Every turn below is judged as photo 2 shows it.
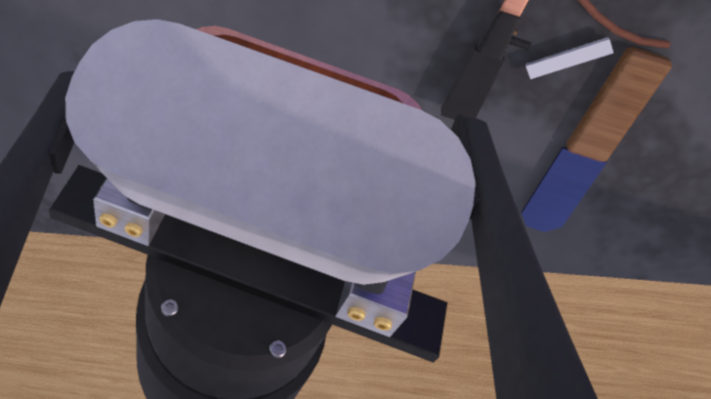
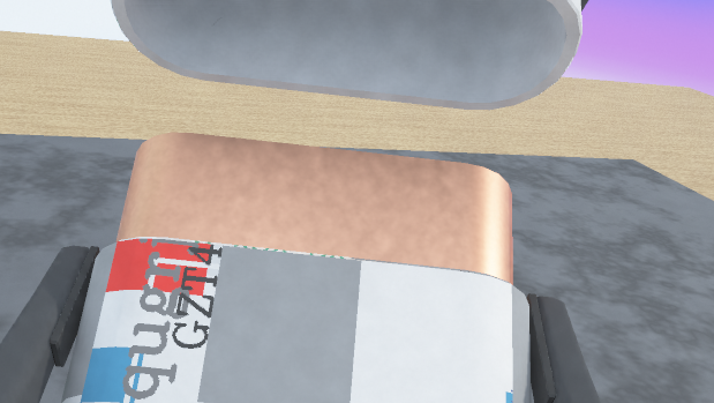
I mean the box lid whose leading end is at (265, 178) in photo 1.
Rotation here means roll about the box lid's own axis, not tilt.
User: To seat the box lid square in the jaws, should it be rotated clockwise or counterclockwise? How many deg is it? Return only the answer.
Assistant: clockwise, 14°
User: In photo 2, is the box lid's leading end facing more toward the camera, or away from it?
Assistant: toward
